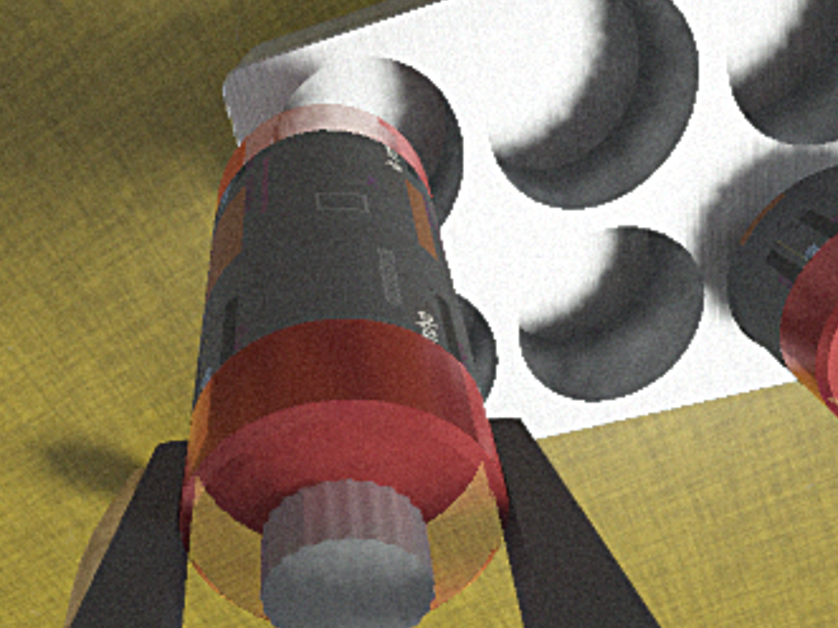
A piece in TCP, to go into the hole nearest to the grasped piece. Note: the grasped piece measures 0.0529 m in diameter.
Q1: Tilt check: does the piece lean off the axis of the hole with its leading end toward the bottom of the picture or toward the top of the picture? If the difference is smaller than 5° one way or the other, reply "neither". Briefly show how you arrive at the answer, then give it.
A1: Leading end at (322, 212)
50 mm back along its center line: (329, 324)
If it were straight, that would be at (317, 274)
The difference has a component of 51.0 px toward the bottom of the picture
At about 4.8 px/mm, that's 51.0 / 4.8 = 10.6 mm
Its tail end leans asin(10.6 / 50) = 12° that way, so its leading end points toward the top of the picture
Answer: up
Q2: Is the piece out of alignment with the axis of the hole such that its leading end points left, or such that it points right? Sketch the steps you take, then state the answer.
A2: Leading end at (322, 212)
50 mm back along its center line: (329, 324)
If it were straight, that would be at (317, 274)
The difference has a component of 13.1 px right
At about 4.86 px/mm, that's 13.1 / 4.86 = 2.7 mm
Its tail end leans asin(2.7 / 50) = 3° that way, so its leading end points left
Answer: left
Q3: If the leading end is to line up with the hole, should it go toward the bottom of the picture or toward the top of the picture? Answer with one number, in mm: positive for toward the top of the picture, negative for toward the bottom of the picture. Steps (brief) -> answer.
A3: Leading end at (322, 212), hole at (365, 169)
Gap along the axis ≈ 32.7 mm
Pushed straight in, it lands at (325, 183)
Its miss has a component of 14.8 px toward the bottom of the picture
Scale that way ≈ 3.83 px/mm
Offset = 14.8 / 3.83 = 3.9 mm
Answer: 3.9
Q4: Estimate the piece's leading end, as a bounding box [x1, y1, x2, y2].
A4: [225, 110, 420, 299]
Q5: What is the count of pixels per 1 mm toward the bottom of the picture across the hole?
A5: 3.9
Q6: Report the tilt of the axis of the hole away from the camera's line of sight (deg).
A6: 11°
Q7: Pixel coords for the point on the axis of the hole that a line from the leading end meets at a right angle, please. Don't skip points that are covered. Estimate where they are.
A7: (368, 196)
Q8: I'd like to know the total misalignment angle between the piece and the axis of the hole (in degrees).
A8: 13°
